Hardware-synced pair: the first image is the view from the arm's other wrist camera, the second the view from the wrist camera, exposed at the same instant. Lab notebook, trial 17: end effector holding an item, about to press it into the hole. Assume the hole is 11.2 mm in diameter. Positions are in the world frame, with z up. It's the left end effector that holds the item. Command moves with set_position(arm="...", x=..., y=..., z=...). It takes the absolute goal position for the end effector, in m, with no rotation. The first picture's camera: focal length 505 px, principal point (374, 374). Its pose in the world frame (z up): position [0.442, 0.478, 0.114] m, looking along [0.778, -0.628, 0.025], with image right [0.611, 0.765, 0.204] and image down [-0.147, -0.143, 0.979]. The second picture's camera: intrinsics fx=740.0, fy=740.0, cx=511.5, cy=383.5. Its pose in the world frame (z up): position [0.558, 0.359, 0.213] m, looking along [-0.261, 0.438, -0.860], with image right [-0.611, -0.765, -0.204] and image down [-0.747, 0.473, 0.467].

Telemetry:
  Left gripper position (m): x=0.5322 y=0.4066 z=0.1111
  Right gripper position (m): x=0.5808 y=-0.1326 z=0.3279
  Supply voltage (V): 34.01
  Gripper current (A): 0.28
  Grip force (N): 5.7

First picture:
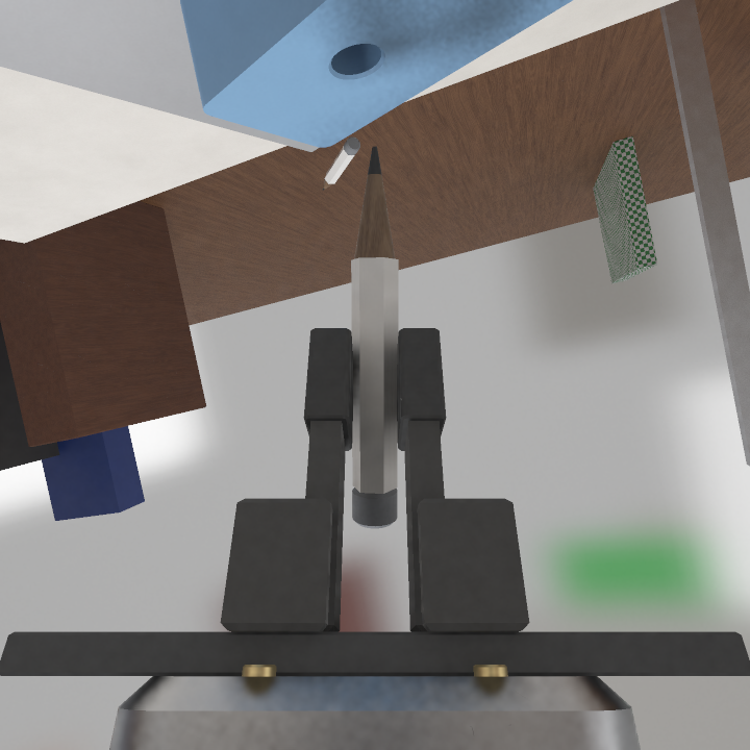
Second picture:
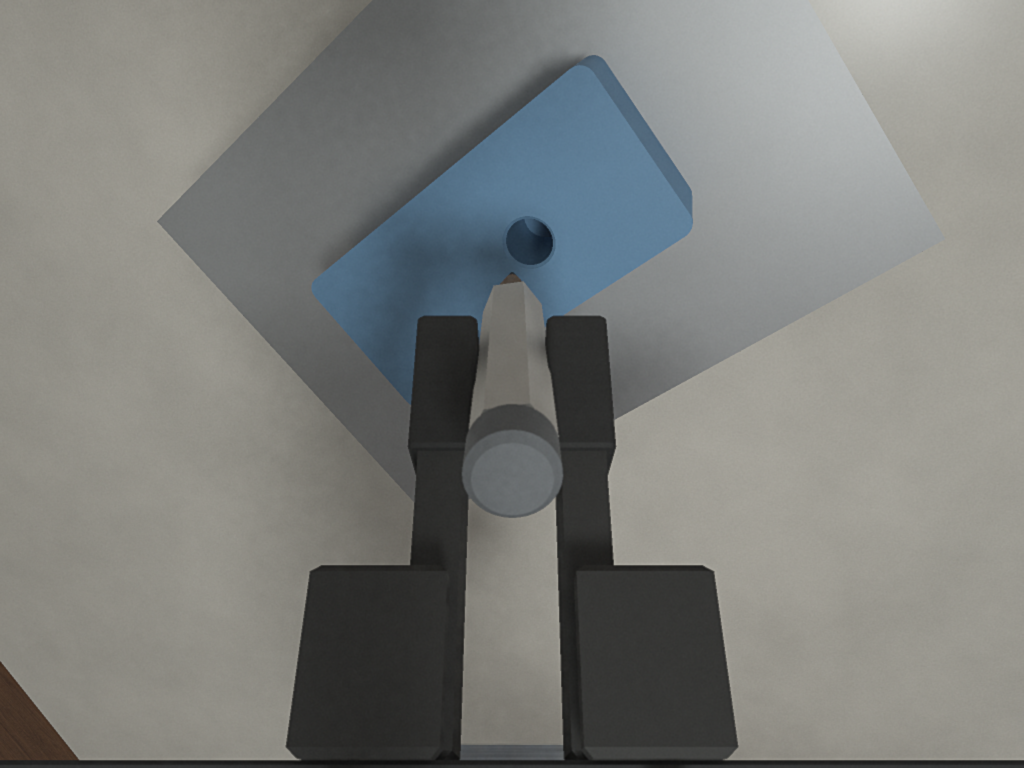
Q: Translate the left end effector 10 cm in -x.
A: set_position(arm="left", x=0.4322, y=0.4066, z=0.1111)
